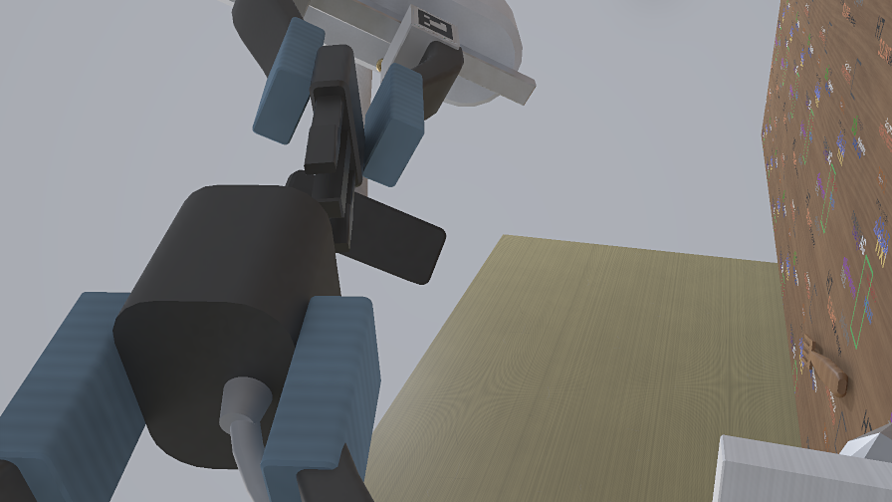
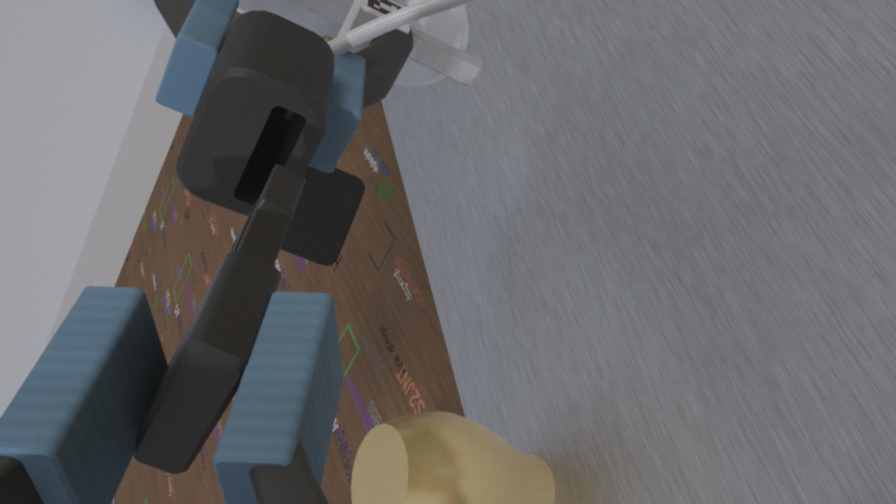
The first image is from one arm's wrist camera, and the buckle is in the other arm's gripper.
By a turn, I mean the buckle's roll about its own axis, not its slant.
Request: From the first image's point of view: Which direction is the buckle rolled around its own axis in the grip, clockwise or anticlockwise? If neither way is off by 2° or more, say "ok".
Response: anticlockwise
